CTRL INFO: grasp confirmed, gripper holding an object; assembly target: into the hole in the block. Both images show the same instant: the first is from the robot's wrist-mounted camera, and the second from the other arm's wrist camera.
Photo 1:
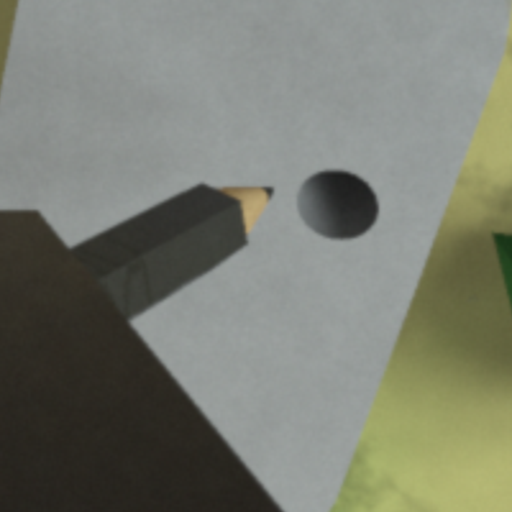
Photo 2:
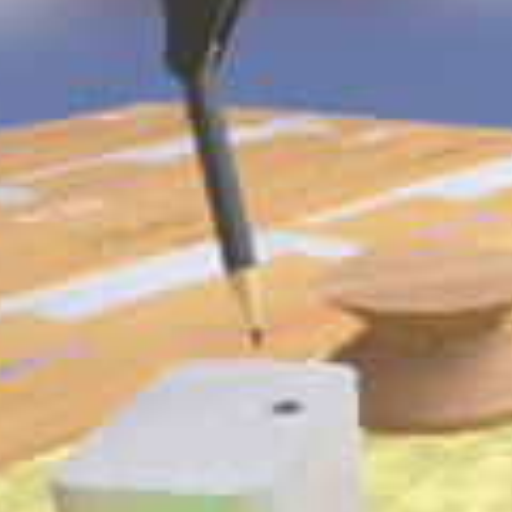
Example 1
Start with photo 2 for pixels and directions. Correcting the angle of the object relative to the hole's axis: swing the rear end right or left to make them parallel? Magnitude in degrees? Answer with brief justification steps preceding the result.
Leading end at (259, 348)
50 mm back along its center line: (208, 128)
If it were straight, that would be at (237, 123)
The difference has a component of 30.9 px left
At about 4.46 px/mm, that's 30.9 / 4.46 = 6.9 mm
Its rear end leans asin(6.9 / 50) = 8° that way, so its leading end points right
Final answer: Right, 8°

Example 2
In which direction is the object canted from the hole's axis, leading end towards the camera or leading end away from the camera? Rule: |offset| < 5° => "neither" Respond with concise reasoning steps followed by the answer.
If it were straight, the object would be seen about 73° from end-on
It's seen about 90° from end-on
Its rear end leans 90 - 73 = 17° away from the camera, so its leading end points towards the camera
Final answer: Towards

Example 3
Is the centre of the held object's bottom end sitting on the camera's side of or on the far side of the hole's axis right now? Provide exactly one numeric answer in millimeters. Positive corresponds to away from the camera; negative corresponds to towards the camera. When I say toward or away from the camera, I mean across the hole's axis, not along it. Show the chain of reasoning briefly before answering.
Photo 2: leading end at (259, 348), hole at (284, 408)
Photo 1: leading end at (270, 190), hole at (337, 205)
Let g be the gap along the axis, d the offset away from photo 2's camera, and s the offset to the right in photo 2
s ≈ -4.7 mm
In photo 2 it looks 14.3 mm out along the axis: 0.94 g + 0.33 d = 14.3
In photo 1 it looks 0.5 mm out along the axis: 0.5 g - 0.82 d - 0.27 s = 0.5
Solving: g = 12.3 mm, d = 8.4 mm
Final answer: 8.4
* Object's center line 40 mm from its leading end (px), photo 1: (117, 276)
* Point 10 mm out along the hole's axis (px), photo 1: (324, 248)
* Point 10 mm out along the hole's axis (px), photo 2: (281, 367)
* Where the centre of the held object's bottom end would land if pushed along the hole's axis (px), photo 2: (264, 398)
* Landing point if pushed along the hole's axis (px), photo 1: (289, 139)
